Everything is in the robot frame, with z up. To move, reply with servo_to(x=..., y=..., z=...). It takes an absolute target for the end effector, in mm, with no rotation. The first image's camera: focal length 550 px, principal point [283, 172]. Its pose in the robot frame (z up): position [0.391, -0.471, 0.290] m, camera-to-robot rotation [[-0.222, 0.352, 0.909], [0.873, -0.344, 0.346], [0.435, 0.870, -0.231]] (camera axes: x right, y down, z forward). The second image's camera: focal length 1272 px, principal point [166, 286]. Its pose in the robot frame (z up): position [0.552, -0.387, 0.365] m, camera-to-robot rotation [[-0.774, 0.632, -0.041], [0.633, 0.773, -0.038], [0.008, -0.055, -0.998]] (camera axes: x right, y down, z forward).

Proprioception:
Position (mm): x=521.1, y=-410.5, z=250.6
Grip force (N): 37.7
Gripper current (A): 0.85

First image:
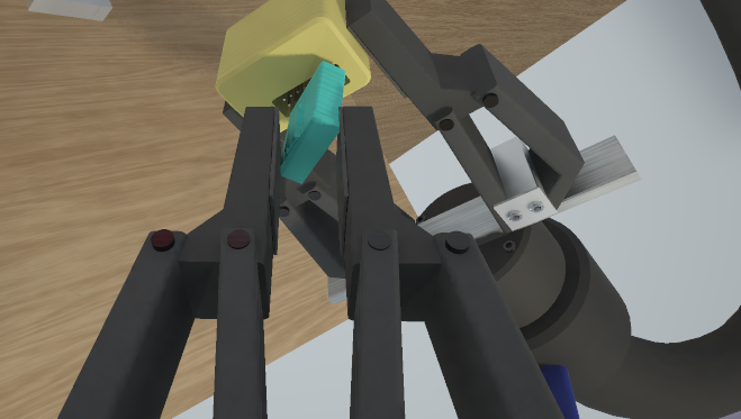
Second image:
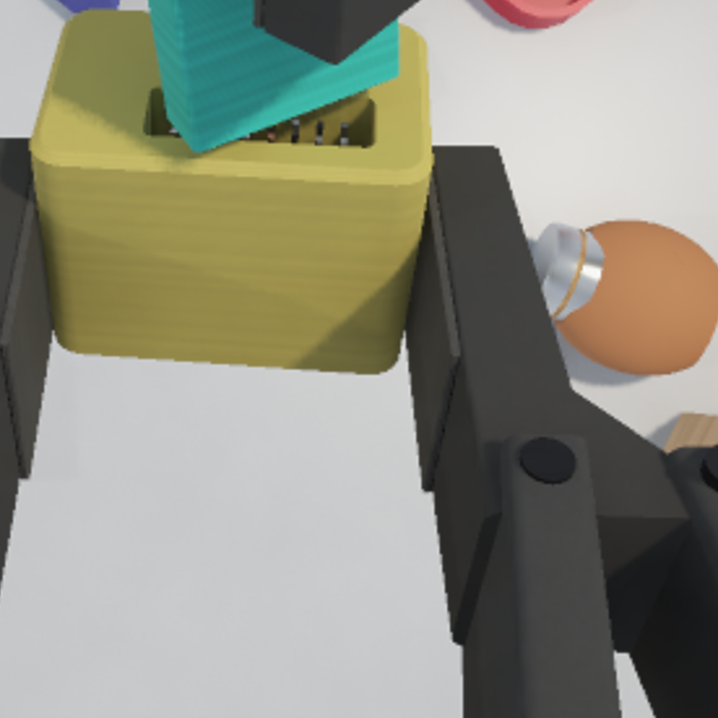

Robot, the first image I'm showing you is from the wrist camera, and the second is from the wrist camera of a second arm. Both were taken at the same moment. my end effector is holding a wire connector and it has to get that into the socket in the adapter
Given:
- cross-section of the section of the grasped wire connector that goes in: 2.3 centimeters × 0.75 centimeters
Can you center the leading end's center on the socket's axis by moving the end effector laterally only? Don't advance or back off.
servo_to(x=522.8, y=-412.1, z=250.4)
